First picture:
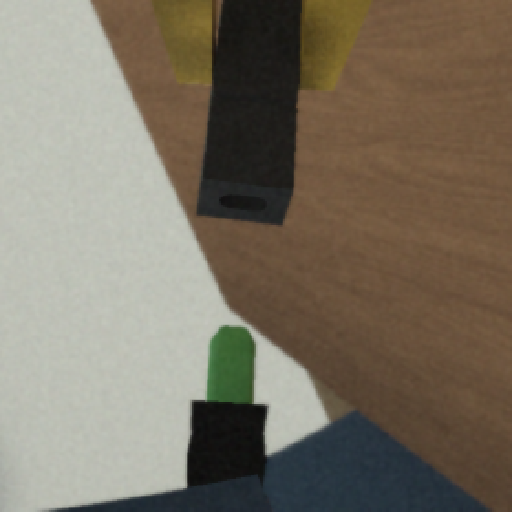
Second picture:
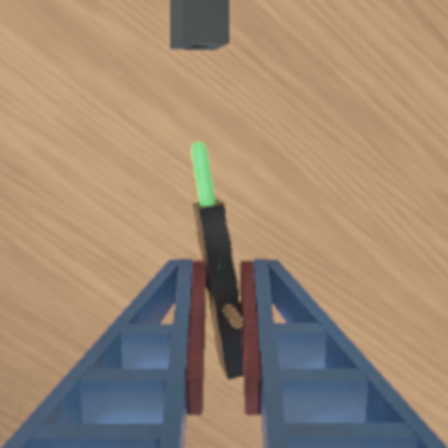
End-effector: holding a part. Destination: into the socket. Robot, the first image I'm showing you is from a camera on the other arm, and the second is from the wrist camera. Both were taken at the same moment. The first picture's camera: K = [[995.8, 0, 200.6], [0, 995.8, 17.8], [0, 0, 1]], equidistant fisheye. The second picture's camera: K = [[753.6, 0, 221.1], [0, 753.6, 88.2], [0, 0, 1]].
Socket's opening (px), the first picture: (243, 203)
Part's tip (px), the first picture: (233, 330)
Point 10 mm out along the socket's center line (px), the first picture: (234, 306)
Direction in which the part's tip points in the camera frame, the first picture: [0.07, -0.60, 0.80]
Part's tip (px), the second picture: (197, 142)
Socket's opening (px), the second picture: (198, 46)
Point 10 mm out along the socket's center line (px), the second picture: (198, 126)
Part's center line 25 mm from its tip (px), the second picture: (230, 339)
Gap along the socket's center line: 1.2 cm
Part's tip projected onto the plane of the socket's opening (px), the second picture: (197, 46)
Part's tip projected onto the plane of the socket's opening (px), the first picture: (244, 203)

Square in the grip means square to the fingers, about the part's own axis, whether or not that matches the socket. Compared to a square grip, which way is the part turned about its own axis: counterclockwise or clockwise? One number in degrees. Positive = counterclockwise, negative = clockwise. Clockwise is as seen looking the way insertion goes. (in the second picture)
-11

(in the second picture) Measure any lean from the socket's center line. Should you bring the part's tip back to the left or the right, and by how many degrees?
The right, 9°

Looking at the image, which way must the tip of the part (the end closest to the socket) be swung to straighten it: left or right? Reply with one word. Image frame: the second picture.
right

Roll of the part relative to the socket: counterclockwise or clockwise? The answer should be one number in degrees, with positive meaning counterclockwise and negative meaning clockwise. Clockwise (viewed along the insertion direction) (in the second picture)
5

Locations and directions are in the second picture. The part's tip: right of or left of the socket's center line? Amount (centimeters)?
0.0 cm

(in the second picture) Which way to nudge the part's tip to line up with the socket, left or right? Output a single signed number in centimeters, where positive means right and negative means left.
0.0

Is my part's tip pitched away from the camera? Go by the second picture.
No.

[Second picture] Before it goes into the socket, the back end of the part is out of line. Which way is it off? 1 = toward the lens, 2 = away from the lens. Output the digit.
2

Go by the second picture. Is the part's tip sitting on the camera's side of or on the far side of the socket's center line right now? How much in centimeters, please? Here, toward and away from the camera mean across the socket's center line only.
0.0 cm
